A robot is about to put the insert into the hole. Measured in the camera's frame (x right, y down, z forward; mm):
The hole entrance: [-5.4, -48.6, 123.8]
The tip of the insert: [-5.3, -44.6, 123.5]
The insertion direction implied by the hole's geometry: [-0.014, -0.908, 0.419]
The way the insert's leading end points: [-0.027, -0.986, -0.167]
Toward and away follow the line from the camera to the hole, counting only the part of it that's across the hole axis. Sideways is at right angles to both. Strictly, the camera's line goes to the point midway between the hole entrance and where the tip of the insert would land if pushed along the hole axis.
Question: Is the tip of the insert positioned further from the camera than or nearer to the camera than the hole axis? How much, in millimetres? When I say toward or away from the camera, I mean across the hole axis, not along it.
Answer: Further, 1 mm

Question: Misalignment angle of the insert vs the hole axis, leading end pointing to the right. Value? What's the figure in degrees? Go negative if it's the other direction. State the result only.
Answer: -2.3

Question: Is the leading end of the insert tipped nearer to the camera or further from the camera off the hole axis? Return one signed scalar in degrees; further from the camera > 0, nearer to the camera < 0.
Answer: -34.3
